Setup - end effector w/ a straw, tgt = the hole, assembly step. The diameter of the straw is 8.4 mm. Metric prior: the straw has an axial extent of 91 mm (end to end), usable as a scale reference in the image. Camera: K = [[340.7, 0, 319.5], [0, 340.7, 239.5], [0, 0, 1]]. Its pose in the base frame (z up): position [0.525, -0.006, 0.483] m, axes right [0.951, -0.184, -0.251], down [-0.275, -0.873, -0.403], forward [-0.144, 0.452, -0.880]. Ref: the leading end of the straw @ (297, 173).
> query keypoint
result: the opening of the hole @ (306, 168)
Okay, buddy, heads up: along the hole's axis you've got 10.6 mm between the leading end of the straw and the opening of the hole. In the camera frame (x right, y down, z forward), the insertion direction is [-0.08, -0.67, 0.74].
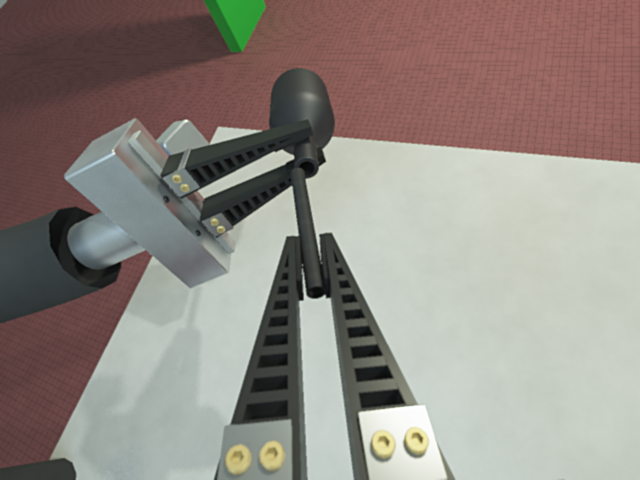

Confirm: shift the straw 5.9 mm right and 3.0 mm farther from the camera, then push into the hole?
Not yet. Tilt the straw's tail end 3 degrees left, pivoting on its tip. Then make that move, and push it straight in.
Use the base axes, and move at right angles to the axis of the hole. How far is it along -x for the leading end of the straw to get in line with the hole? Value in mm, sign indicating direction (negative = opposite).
-4.9
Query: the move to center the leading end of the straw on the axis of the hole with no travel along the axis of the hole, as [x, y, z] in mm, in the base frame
[4.9, -1.6, -4.1]
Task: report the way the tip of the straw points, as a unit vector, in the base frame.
[-0.04, 0.94, -0.33]
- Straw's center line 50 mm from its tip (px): (306, 227)
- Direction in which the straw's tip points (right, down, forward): [-0.13, -0.67, 0.73]
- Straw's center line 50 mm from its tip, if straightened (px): (300, 227)
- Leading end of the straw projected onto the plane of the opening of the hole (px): (297, 164)
